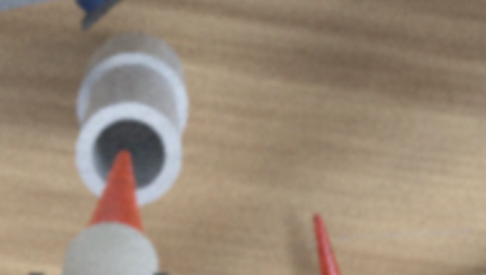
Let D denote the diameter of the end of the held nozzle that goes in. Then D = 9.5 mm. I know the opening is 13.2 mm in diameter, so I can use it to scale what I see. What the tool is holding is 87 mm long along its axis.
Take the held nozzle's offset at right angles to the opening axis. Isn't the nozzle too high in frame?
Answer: Yes
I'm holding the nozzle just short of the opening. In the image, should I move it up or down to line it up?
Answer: down
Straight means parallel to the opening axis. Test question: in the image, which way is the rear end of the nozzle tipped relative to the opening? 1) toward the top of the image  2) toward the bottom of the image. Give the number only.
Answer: 2
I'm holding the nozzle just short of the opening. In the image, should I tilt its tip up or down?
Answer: Down
